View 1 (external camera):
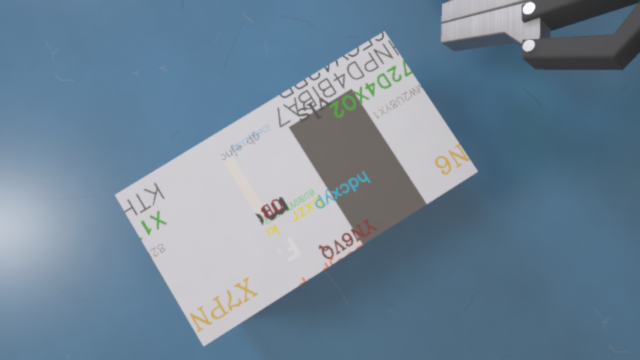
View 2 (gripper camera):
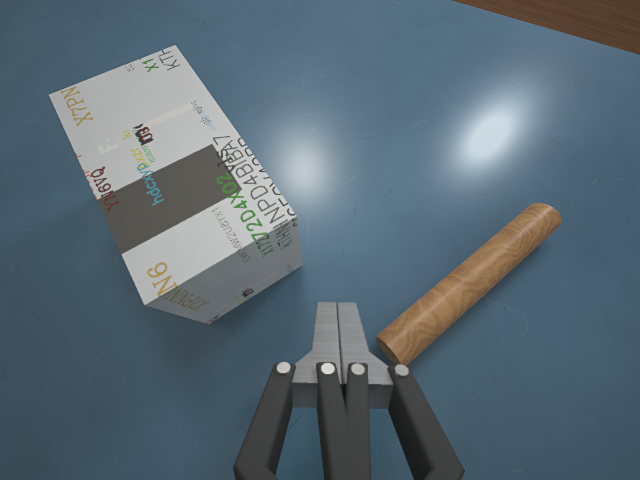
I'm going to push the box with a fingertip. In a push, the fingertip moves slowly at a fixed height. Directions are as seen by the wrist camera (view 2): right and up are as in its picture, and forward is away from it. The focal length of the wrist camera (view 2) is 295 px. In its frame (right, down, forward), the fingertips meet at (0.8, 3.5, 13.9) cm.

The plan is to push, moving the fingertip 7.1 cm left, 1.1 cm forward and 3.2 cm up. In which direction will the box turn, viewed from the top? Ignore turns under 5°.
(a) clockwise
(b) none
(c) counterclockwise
a
